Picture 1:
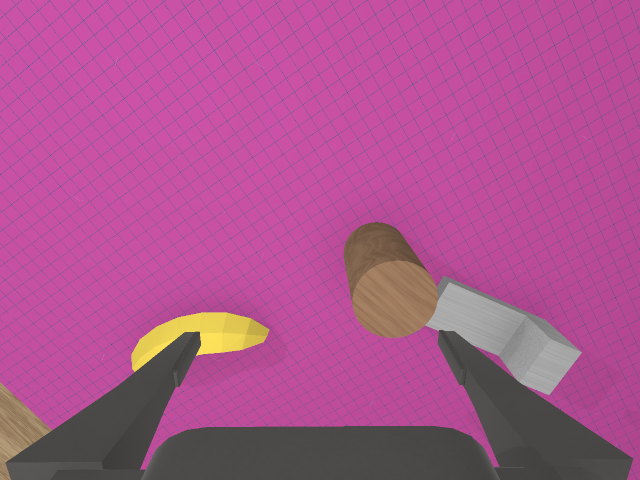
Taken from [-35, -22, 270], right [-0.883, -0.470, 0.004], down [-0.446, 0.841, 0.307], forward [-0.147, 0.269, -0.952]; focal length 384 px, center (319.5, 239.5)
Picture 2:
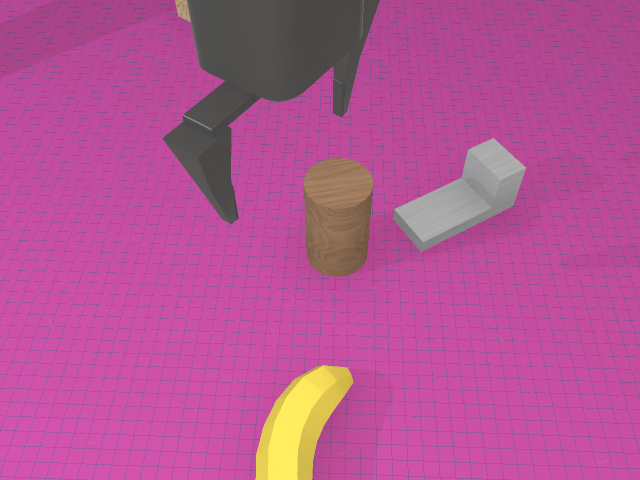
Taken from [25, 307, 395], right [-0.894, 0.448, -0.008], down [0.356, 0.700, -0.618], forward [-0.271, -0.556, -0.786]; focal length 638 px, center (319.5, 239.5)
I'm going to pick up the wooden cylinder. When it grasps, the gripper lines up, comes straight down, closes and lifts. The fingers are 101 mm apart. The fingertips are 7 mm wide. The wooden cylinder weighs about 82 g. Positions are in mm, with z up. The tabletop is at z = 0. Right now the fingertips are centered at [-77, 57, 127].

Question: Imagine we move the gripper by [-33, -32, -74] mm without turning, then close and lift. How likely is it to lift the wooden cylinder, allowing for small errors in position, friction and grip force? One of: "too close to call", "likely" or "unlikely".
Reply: unlikely
